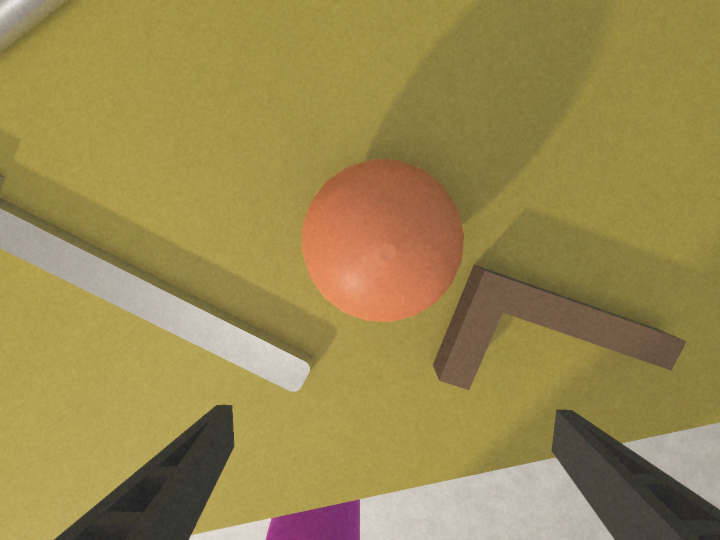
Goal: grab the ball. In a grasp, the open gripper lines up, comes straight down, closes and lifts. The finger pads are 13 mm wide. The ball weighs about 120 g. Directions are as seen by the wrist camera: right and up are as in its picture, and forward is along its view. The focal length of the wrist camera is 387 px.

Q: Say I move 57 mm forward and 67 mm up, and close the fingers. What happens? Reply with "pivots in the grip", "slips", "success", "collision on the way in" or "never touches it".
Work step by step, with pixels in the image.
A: Open fingertips: (276, 219) and (488, 222)
Their height above the table: 42 mm
Way in: clear.
The fingers overlap it by 30 mm from their tips.
Width at the pads: 69 mm
Once gripped, the pads press on it about 10° from head-on.
Weight: about 120 g
Center of mass: (381, 241), 10 mm horizontally from the middle of where it's gripped
The pads can hold that.
Answer: success

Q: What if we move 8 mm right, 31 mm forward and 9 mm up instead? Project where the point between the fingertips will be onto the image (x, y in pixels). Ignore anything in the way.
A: (408, 368)

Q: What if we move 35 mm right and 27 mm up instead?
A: (517, 333)
